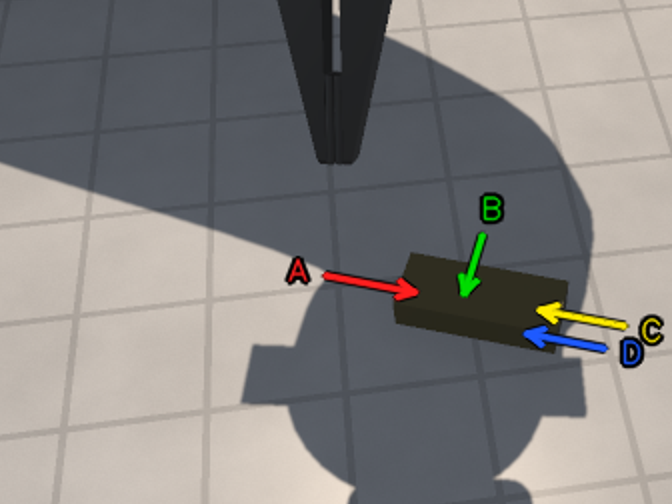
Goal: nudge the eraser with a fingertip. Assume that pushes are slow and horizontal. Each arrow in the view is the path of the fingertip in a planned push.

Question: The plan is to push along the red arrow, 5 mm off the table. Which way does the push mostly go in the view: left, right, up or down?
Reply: right

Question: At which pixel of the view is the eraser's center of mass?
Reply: (481, 302)

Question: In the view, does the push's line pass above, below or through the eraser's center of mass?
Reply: Through it

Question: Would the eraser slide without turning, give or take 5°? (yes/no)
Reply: yes
